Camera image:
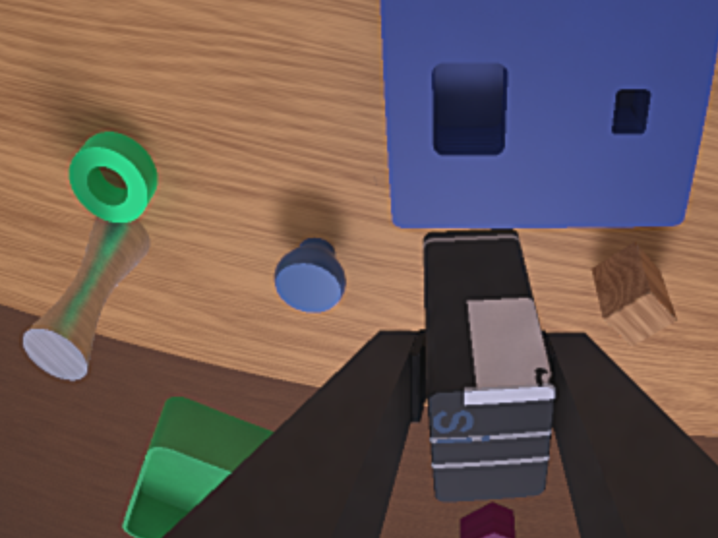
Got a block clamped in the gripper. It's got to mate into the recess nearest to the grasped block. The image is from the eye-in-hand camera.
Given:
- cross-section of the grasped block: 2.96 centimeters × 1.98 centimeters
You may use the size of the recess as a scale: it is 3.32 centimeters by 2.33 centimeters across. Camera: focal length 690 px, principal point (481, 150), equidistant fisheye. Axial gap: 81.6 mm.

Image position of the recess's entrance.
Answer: (469, 111)
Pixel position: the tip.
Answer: (471, 286)
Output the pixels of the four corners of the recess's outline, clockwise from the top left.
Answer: (431, 62), (508, 63), (504, 156), (433, 156)
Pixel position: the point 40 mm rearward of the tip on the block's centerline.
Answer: (488, 425)
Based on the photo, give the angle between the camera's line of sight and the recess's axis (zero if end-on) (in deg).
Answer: 28°
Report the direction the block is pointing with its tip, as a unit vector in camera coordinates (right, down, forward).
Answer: [-0.08, -0.43, 0.90]
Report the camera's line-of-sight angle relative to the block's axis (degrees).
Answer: 37°
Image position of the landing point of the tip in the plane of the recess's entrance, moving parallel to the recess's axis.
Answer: (467, 110)
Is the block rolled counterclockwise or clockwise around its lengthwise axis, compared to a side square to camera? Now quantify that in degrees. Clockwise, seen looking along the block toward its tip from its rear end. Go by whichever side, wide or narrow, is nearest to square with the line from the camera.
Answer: Clockwise, 5°
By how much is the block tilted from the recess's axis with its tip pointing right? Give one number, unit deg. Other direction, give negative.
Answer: -3
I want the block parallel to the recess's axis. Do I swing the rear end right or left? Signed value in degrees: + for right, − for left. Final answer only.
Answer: -3
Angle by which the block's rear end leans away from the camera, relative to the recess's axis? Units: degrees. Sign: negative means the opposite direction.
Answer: -5
